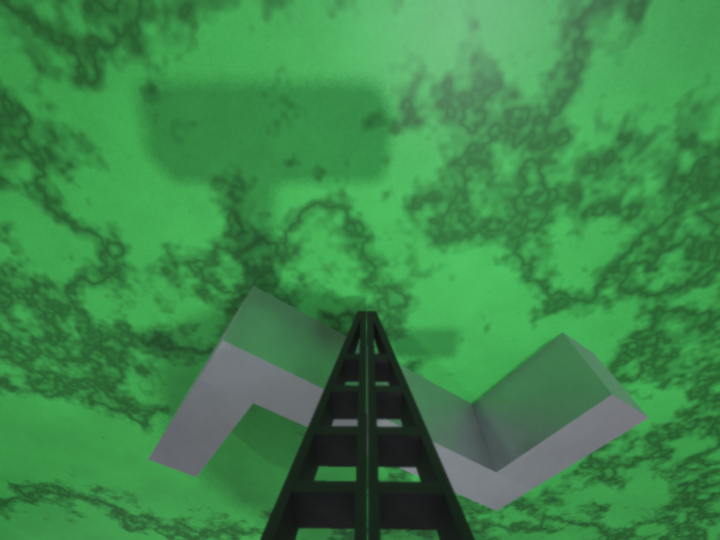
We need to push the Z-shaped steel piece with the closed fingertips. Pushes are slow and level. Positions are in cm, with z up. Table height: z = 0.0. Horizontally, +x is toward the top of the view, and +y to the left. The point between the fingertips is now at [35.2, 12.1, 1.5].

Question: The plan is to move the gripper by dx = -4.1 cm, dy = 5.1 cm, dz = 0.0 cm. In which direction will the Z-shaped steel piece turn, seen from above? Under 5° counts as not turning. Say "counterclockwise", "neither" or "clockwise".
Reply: counterclockwise

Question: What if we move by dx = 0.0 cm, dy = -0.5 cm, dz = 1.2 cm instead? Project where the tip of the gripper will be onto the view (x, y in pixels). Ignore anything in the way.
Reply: [381, 341]

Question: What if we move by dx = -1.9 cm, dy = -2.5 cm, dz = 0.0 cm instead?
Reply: [432, 360]
